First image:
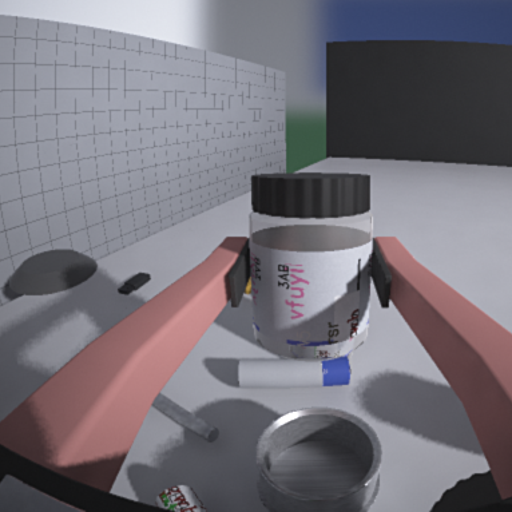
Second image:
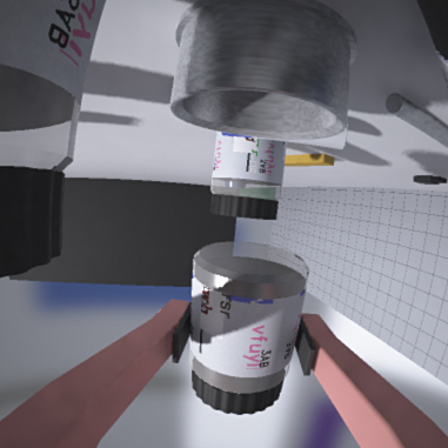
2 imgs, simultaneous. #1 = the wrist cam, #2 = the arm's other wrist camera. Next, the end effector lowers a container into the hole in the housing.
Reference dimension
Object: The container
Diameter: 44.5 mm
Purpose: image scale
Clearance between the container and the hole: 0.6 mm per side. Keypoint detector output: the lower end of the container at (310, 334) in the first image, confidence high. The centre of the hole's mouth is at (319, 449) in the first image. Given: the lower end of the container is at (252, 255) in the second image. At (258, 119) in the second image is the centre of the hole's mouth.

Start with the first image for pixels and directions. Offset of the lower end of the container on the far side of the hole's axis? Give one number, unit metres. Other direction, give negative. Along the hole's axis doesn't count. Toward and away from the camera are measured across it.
0.024

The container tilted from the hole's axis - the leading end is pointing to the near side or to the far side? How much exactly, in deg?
7 degrees to the near side

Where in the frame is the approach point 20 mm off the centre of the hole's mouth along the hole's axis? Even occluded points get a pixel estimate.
(319, 420)

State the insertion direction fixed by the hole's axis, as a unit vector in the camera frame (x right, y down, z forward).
[0.01, 0.98, 0.21]

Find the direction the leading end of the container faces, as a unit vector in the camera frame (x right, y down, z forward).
[0.00, 1.00, 0.09]

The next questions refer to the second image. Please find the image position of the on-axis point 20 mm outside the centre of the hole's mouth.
(251, 184)

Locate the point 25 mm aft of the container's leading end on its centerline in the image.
(245, 314)

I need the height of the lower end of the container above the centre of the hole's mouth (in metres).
0.045

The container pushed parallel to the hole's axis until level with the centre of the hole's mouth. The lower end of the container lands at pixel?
(265, 137)

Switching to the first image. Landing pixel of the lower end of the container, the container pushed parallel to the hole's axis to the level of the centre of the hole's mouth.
(310, 409)

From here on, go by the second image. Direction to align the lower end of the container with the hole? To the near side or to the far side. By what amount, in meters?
0.024 m to the near side

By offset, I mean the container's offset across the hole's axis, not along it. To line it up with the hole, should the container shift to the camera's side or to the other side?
the camera's side

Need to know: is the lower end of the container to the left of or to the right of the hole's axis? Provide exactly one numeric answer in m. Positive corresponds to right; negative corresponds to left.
0.003

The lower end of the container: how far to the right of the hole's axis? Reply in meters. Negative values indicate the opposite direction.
0.003
